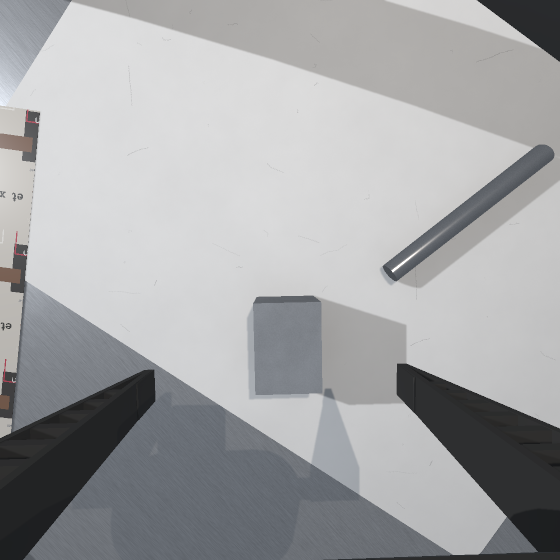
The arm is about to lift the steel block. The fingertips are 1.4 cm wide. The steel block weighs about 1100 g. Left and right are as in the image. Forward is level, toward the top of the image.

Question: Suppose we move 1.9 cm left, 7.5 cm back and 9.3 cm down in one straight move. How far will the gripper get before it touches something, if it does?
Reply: All the way
